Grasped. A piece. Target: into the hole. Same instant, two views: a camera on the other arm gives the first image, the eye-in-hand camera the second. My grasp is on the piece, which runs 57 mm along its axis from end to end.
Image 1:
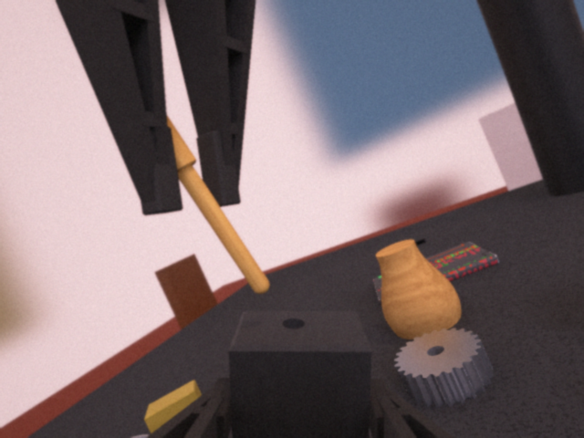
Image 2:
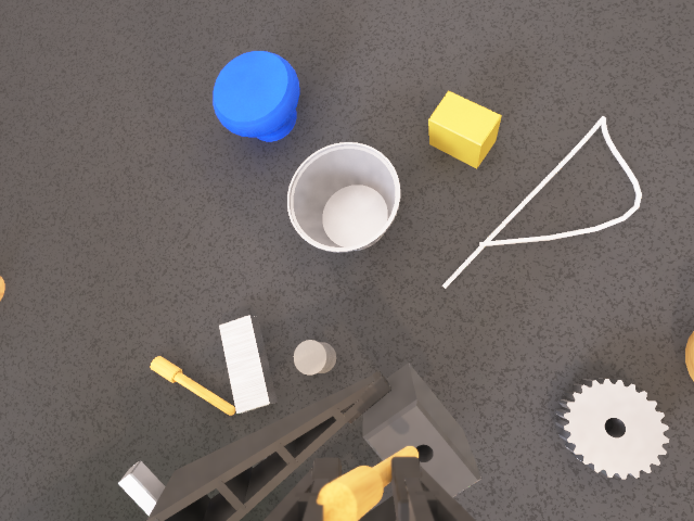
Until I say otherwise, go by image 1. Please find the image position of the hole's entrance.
x=293, y=323
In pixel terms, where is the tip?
x=265, y=291
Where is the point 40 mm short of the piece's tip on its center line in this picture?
x=184, y=170
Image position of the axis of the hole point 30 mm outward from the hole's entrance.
x=292, y=220
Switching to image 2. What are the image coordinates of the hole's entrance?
x=423, y=453
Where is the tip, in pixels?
x=412, y=453
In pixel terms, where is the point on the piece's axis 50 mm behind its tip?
x=349, y=497
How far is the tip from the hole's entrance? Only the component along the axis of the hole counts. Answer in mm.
9 mm
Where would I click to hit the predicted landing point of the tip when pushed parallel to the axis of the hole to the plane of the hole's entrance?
x=409, y=435
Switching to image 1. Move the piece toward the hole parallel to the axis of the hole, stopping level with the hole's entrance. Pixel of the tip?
x=265, y=323
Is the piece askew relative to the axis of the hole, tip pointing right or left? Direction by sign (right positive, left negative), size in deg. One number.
31
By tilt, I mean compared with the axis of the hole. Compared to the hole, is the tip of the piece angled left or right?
Right.
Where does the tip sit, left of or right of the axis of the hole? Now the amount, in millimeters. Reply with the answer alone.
left, 8 mm
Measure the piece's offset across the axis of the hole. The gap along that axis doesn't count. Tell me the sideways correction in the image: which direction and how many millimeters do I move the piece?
Right, 8 mm
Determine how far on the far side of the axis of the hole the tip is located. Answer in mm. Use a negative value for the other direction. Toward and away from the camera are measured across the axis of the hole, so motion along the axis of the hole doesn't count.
1
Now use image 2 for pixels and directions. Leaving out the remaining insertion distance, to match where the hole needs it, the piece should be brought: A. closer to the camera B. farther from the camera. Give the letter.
B
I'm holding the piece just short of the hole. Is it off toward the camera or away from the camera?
It's off toward the camera.
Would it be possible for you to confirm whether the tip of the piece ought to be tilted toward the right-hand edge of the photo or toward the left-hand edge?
It ought to be tilted toward the left-hand edge.
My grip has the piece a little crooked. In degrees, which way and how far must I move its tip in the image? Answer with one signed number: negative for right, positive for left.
16°
